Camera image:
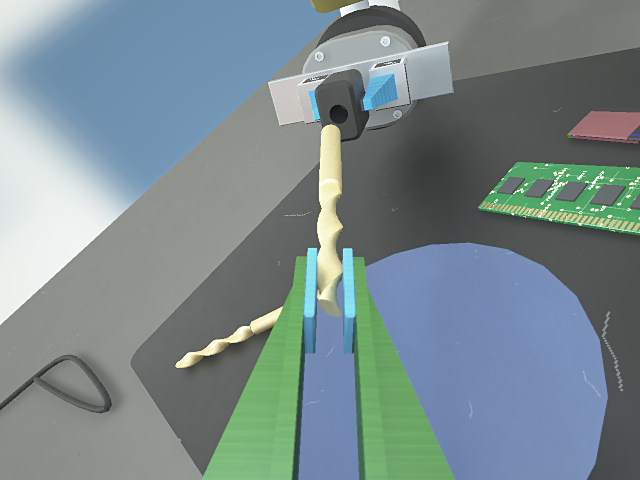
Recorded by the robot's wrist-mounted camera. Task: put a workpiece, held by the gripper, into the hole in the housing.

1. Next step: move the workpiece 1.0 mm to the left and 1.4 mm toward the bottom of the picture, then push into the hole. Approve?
Not yet. That move goes the wrong way. Tilt the workpiece's rear end 11 degrees to the left and 8 degrees toward the top of the picture, pivoting on its leading end. Shift the workpiece 1.0 mm to the left and 1.4 mm toward the top of the picture. Then slide it straight in.

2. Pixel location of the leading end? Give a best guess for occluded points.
[330, 132]

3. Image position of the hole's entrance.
[338, 114]

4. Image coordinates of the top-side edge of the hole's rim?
[338, 104]

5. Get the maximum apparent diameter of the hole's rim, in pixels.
19

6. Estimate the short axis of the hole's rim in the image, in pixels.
18

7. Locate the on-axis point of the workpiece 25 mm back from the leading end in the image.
[330, 165]

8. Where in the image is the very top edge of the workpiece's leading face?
[330, 125]

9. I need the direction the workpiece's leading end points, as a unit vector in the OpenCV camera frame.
[0.01, -0.61, 0.79]

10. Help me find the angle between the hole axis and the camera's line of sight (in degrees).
18

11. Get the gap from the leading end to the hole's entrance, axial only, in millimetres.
21.4

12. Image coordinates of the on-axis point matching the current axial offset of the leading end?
[328, 129]

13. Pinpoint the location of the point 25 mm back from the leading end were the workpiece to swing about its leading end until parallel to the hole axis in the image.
[315, 154]

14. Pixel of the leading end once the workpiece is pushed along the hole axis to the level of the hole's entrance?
[341, 117]
